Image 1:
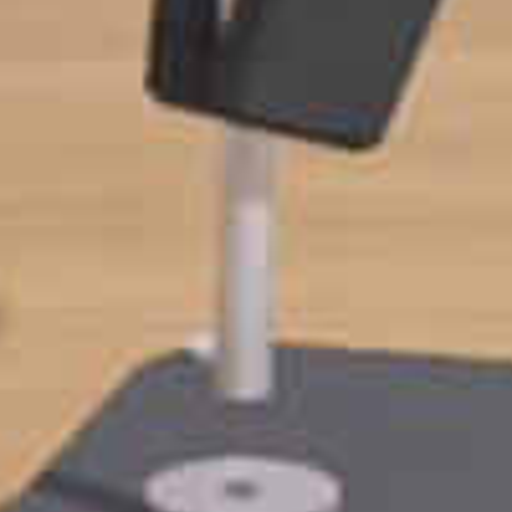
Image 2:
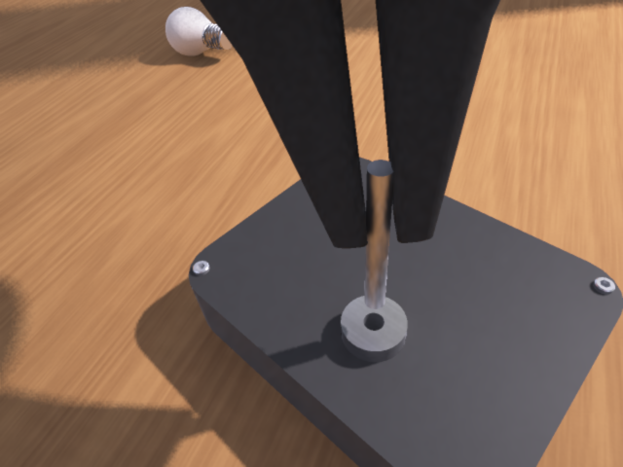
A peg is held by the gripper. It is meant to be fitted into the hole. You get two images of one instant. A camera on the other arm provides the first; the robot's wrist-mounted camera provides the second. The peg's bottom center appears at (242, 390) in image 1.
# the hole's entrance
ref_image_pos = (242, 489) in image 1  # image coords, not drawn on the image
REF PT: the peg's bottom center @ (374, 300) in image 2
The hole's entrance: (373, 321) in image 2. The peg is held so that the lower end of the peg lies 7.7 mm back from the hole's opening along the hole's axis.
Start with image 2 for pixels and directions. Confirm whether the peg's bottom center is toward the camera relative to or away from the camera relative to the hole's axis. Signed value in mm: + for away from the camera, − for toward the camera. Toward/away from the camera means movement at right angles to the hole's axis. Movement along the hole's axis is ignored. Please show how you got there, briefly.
Image 2: bottom at (374, 300), hole at (373, 321)
Image 1: bottom at (242, 390), hole at (242, 489)
Let g be the gap along the axis, d the offset away from image 2's camera, and s the offset to the right in image 2
s ≈ 0.0 mm
In image 2 it looks 4.1 mm out along the axis: 0.54 g + 0.84 d = 4.1
In image 1 it looks 7.2 mm out along the axis: 0.94 g + 0.12 d - 0.3 s = 7.2
Solving: g = 7.7 mm, d = 0.0 mm
=> 0.0
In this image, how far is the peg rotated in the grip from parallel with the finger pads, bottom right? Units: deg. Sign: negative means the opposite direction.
-6
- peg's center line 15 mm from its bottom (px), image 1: (246, 190)
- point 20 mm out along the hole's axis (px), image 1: (245, 226)
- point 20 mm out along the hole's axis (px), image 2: (376, 260)
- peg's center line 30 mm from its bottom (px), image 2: (379, 185)
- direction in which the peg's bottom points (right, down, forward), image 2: [0.07, 0.70, 0.71]
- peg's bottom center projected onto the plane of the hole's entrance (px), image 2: (373, 321)
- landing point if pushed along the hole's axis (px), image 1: (241, 490)
